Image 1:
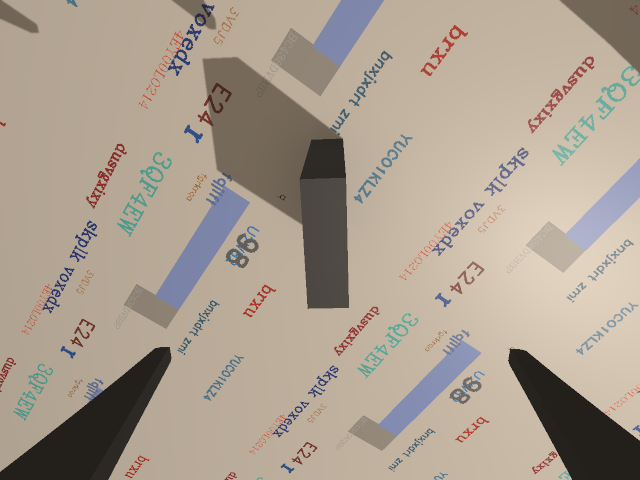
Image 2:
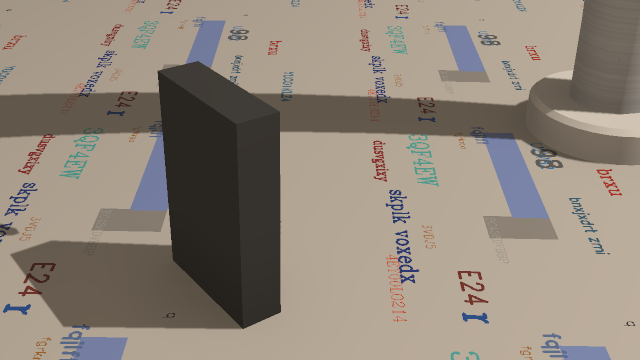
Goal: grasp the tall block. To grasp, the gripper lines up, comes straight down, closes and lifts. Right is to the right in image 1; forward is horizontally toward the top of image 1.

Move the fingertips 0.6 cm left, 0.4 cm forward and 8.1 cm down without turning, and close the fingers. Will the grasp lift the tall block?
Yes.

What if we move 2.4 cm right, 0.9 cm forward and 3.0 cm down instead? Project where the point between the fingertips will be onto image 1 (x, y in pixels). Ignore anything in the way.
(418, 268)

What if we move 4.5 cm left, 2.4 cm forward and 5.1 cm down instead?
(202, 196)
